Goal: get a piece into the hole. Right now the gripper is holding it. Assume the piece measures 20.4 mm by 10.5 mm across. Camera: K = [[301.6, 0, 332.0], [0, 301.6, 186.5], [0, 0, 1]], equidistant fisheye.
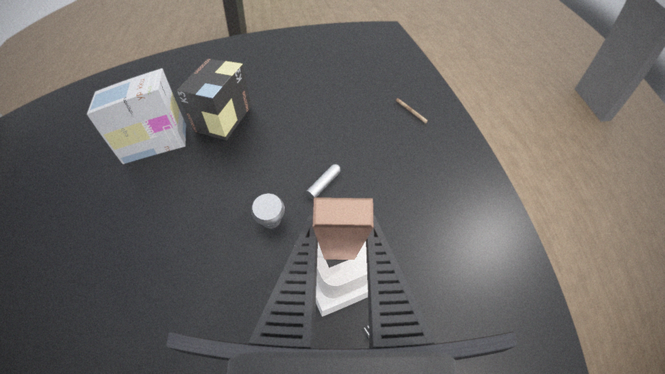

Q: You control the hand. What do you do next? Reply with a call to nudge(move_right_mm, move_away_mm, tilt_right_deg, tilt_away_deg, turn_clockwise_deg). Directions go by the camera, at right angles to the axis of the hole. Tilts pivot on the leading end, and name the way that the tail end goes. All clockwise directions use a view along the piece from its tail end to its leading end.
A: nudge(0.4, 0.9, 1, 13, -25)
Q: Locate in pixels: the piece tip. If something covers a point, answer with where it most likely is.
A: [339, 252]
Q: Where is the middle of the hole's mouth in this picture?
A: [339, 255]
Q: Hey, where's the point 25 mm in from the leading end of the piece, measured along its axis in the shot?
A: [340, 246]
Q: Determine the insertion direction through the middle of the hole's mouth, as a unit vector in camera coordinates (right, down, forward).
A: [-0.04, 0.53, 0.85]
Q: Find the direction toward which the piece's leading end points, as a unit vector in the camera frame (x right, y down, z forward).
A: [0.01, 0.34, 0.94]
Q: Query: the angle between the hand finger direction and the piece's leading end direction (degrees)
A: 70
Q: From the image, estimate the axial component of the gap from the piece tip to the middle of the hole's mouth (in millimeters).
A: 9
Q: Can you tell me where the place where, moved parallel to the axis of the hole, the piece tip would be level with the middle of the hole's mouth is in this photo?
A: [338, 256]
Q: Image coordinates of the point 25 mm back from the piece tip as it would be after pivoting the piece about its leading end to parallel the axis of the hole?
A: [342, 238]
